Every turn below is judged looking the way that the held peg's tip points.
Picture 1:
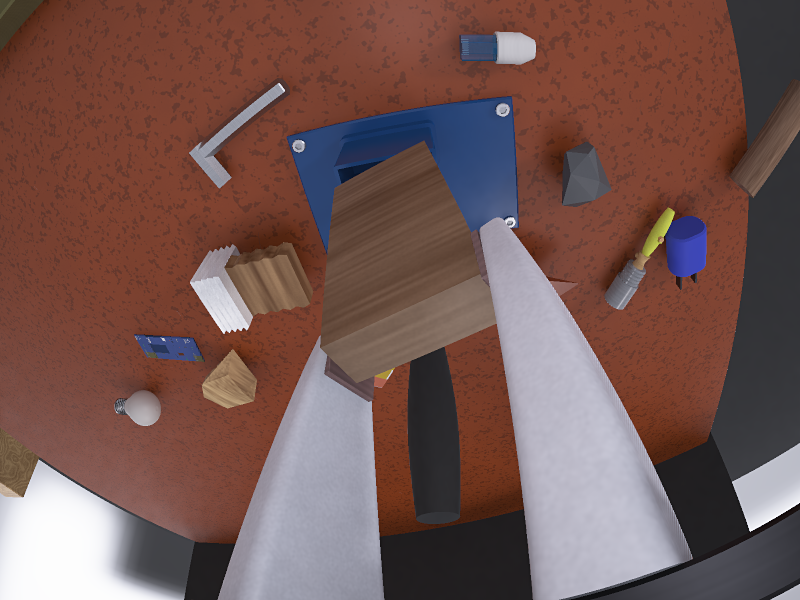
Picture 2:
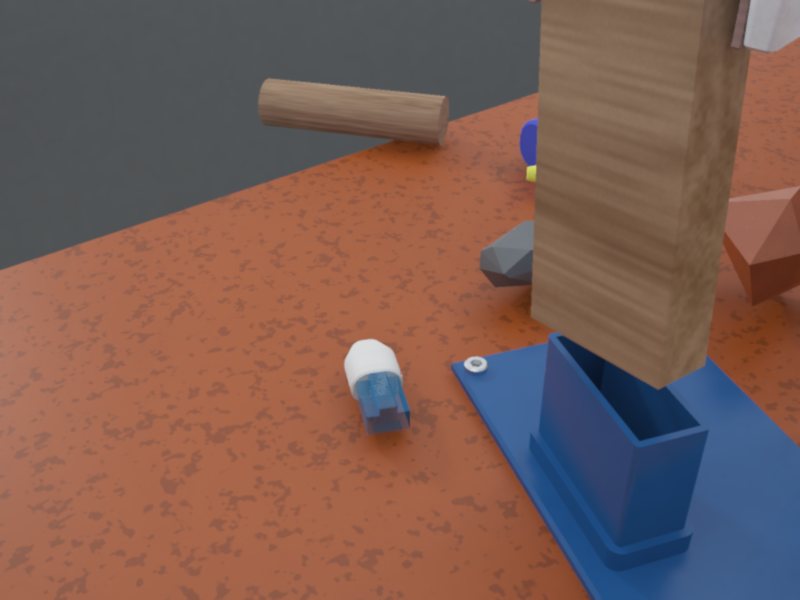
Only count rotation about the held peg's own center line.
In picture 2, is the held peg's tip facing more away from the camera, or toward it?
away

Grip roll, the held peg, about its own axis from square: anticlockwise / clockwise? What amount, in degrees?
clockwise, 13°
